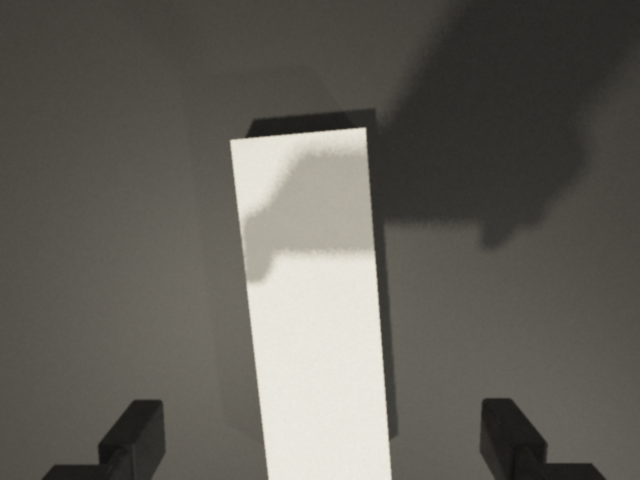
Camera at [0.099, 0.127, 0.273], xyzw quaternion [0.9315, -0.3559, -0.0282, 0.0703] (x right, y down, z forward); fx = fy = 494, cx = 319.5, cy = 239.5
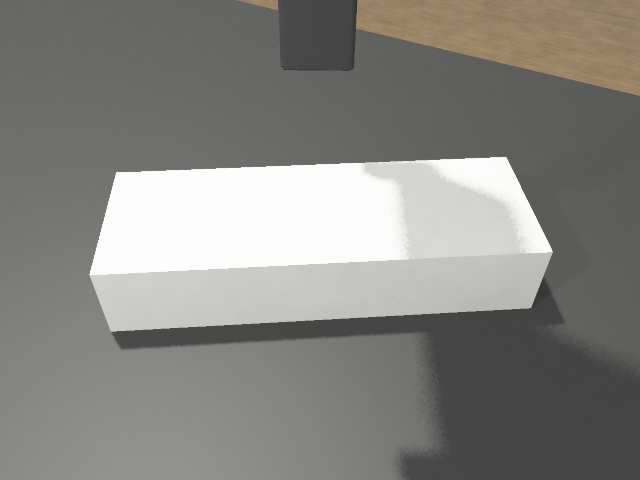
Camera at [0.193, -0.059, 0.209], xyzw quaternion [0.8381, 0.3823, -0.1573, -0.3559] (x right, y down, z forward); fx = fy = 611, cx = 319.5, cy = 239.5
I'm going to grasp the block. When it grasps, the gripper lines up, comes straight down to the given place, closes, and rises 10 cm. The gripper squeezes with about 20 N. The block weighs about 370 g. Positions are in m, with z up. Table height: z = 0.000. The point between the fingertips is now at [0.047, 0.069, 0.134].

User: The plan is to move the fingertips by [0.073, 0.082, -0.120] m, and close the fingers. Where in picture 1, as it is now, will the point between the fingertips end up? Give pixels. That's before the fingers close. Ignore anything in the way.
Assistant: [320, 101]

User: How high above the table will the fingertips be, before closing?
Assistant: 0.014 m

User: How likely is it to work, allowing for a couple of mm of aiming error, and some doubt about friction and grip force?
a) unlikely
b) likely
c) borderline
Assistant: a

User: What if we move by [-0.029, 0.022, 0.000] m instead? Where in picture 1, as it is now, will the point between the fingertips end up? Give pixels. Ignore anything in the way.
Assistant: [202, 434]

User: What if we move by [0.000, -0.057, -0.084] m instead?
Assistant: [400, 417]
